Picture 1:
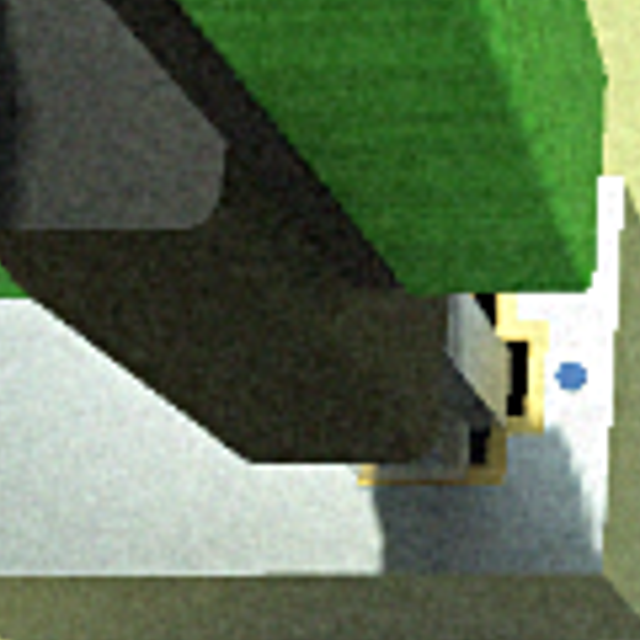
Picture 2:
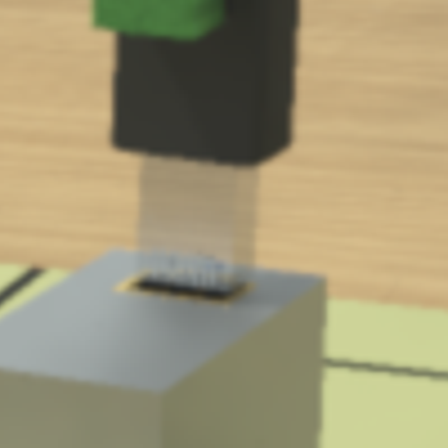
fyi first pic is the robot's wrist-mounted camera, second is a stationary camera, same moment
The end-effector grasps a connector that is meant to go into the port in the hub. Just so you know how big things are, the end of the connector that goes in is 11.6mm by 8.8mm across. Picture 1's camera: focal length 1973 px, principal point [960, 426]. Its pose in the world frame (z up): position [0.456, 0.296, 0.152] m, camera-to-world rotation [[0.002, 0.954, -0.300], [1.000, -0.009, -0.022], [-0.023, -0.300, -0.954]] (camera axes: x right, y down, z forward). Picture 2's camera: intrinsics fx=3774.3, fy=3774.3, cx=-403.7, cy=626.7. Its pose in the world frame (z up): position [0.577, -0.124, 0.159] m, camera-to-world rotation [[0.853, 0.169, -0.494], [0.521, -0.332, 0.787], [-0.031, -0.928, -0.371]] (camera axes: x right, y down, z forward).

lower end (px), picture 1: [422, 391]
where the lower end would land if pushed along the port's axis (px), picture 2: [194, 290]
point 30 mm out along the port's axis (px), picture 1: [273, 182]
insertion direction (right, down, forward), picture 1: [0.02, 0.30, 0.95]
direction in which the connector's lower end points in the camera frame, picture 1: [0.01, 0.29, 0.96]
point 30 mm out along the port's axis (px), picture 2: [192, 26]
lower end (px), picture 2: [194, 279]
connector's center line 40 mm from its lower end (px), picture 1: [176, 113]
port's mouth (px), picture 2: [185, 287]
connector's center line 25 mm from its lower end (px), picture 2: [205, 61]
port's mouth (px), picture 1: [440, 378]
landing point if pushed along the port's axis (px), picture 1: [427, 398]

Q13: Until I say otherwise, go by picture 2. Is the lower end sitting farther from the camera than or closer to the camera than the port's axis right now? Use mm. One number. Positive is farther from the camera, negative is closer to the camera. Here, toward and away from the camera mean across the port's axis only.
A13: -1
